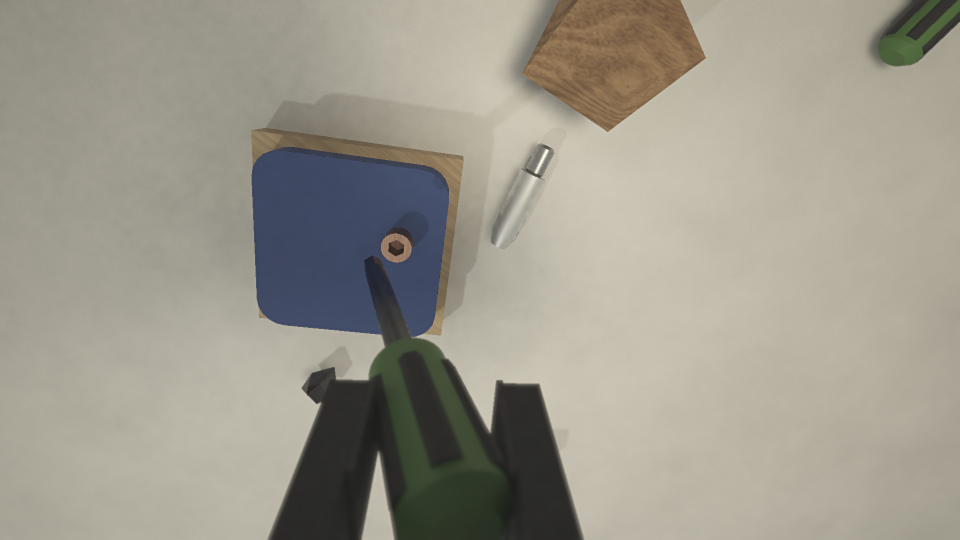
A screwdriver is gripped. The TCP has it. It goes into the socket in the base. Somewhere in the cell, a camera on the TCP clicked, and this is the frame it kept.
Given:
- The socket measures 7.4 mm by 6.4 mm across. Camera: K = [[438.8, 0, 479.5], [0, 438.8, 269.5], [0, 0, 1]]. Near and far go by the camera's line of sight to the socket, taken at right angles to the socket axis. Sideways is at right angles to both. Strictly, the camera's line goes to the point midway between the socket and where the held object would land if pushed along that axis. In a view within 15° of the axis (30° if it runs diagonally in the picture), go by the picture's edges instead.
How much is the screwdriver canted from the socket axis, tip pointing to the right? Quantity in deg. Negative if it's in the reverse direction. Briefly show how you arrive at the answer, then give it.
Tip at [372, 263]
50 mm back along its center line: [391, 321]
If it were straight, that would be at [339, 332]
The difference has a component of 43.7 px to the right
At about 3.88 px/mm, that's 43.7 / 3.88 = 11.3 mm
Its back end leans asin(11.3 / 50) = 13° that way, so its tip points to the left
Answer: -13
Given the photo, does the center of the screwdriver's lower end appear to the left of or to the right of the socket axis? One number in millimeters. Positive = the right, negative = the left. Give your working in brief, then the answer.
Tip at [372, 263], socket at [396, 248]
Gap along the axis ≈ 21.6 mm
Pushed straight in, it lands at [381, 245]
Its miss has a component of 14.7 px to the left
Scale that way ≈ 2.48 px/mm
Offset = 14.7 / 2.48 = 5.9 mm
Answer: -5.9
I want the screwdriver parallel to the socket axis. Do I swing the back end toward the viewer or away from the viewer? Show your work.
Tip at [372, 263]
50 mm back along its center line: [391, 321]
If it were straight, that would be at [339, 332]
The difference has a component of 24.8 px toward the viewer
At about 3.35 px/mm, that's 24.8 / 3.35 = 7.4 mm
Its back end leans asin(7.4 / 50) = 9° that way, so its tip points away from the viewer
Answer: away
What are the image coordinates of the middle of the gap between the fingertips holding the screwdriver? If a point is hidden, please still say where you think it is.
[435, 415]
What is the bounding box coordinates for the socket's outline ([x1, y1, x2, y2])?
[388, 240, 404, 256]
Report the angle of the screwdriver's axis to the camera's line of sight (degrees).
19°
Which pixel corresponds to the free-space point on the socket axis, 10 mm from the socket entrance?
[393, 256]
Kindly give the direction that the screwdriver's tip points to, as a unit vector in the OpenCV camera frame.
[-0.32, -0.32, 0.89]
